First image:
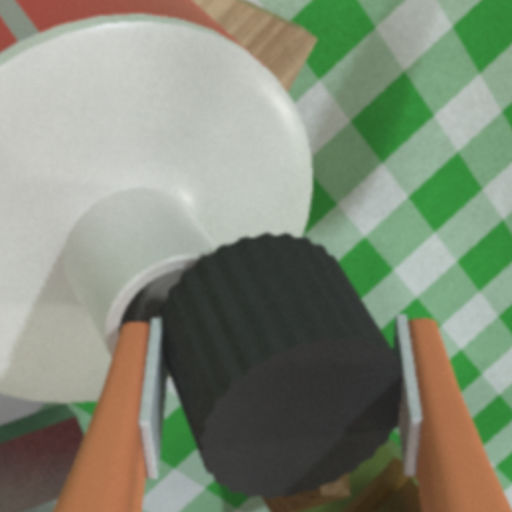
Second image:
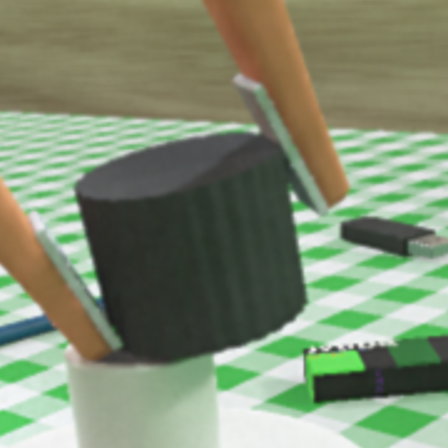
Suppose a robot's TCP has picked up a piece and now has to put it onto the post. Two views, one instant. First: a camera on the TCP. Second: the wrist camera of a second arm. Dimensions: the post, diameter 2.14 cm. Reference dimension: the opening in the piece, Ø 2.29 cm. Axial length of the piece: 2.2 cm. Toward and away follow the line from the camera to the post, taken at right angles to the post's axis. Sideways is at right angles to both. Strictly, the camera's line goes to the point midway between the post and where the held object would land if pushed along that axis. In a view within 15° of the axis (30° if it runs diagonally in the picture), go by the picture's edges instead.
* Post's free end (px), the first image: (177, 320)
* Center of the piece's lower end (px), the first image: (253, 314)
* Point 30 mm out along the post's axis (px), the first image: (270, 461)
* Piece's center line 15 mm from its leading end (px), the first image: (288, 385)
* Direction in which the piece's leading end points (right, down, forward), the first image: [-0.33, -0.63, 0.71]
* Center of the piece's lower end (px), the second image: (208, 315)
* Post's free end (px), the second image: (137, 343)
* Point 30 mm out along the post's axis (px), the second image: (113, 128)
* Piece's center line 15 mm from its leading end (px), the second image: (187, 215)
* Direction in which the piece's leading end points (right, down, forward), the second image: [0.21, 0.87, 0.45]
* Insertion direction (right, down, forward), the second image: [0.09, 0.91, 0.40]
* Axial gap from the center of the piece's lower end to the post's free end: 3 mm
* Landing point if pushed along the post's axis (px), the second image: (210, 334)
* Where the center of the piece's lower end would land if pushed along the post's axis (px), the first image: (245, 303)

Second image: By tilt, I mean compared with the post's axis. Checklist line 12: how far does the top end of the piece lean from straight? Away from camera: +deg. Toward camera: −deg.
-3°

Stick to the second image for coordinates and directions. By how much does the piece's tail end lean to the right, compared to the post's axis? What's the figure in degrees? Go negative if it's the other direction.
-7

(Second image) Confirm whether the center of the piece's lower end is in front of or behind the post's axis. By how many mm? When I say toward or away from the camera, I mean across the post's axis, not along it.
1 mm behind

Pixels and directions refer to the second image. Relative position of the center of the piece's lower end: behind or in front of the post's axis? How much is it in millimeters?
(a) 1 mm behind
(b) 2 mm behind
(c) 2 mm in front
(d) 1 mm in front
a

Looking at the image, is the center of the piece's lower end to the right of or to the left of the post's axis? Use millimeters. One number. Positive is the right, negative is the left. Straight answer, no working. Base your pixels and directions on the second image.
10
